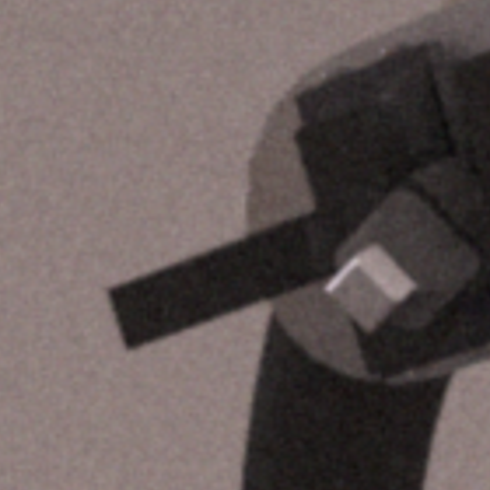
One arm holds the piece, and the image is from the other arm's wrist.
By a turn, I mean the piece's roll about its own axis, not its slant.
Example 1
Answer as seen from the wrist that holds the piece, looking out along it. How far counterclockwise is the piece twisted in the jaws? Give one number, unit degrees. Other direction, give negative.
-27

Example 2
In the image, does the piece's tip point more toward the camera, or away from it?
Toward

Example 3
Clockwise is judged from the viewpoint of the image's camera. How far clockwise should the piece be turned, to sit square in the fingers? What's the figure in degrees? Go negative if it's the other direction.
27

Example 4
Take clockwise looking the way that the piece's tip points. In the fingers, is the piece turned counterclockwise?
No
